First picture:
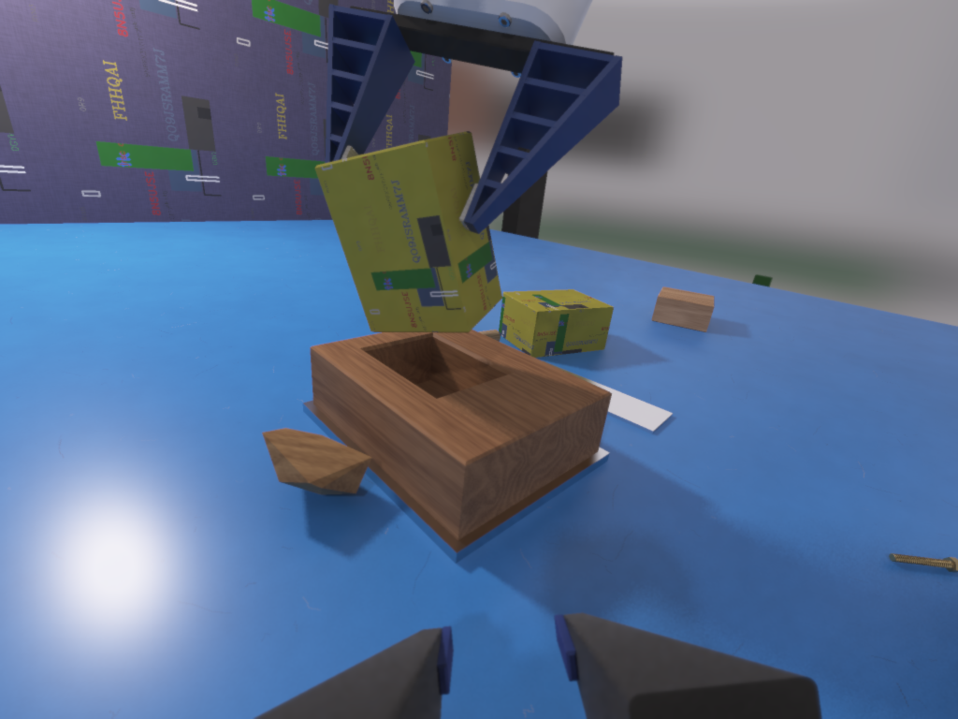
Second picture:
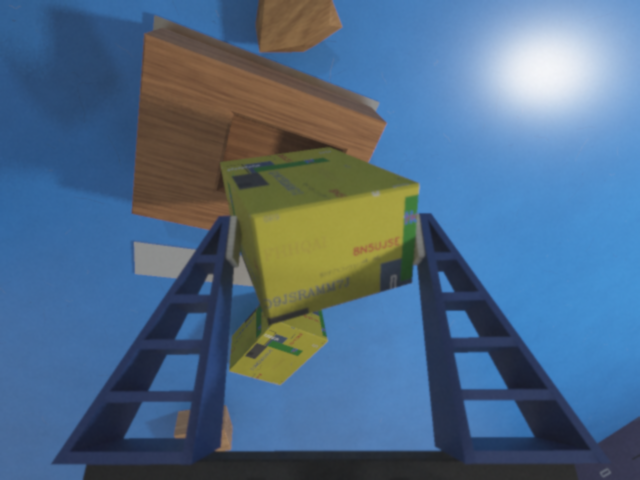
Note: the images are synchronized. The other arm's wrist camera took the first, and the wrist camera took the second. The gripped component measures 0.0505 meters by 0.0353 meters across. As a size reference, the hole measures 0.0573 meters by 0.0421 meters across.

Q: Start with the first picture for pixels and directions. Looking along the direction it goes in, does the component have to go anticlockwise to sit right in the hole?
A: No
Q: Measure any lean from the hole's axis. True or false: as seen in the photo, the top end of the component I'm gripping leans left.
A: True
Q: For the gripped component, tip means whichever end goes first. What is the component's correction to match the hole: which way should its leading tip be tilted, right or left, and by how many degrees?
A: Left, 17.1 degrees
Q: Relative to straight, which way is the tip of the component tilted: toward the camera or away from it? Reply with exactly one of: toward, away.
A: away
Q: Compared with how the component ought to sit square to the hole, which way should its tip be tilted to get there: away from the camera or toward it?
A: Toward it
